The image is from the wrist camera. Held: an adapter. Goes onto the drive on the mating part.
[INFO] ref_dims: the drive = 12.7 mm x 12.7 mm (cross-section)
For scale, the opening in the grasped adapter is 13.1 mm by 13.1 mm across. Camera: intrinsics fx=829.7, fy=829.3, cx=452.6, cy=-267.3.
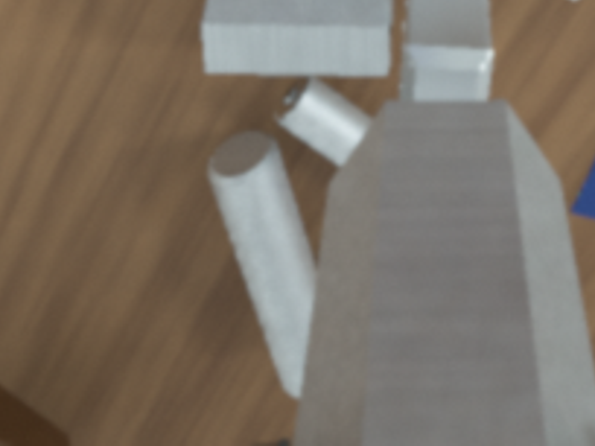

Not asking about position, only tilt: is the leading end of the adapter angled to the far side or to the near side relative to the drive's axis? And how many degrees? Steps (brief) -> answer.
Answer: Leading end at [445, 180]
20 mm back along its center line: [448, 344]
If it were straight, that would be at [445, 345]
The difference has a component of 0.3 px to the near side
At about 7.32 px/mm, that's 0.3 / 7.32 = 0.0 mm
Its rear end leans asin(0.0 / 20) = 0° that way
Answer: 0 degrees

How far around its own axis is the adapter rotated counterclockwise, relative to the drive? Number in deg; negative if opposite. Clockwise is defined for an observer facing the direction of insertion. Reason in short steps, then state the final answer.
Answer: Across its leading end, its midline runs from [336, 181] to [552, 178]
Matched to the drive, that would run from [336, 175] to [551, 184]
So it's rolled about 4° counterclockwise
Answer: 4

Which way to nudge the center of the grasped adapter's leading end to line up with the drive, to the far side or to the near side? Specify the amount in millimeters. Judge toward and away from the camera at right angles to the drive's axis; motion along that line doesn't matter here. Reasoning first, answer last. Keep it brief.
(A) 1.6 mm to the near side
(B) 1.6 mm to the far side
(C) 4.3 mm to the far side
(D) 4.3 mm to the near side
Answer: Leading end at [445, 180], drive at [444, 94]
Gap along the axis ≈ 16.3 mm
Pushed straight on, it lands at [444, 85]
Its miss has a component of 9.2 px to the near side
Scale that way ≈ 5.81 px/mm
Offset = 9.2 / 5.81 = 1.6 mm
Answer: B

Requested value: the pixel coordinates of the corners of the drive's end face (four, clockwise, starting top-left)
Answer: [410, 61], [485, 65], [478, 126], [405, 122]

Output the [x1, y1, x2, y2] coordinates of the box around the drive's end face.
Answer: [405, 61, 485, 126]

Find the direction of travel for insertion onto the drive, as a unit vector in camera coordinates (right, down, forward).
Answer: [-0.01, -0.31, 0.95]

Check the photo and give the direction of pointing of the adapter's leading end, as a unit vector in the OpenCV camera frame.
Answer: [-0.03, -0.30, 0.95]

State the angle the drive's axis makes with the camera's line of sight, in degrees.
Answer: 41
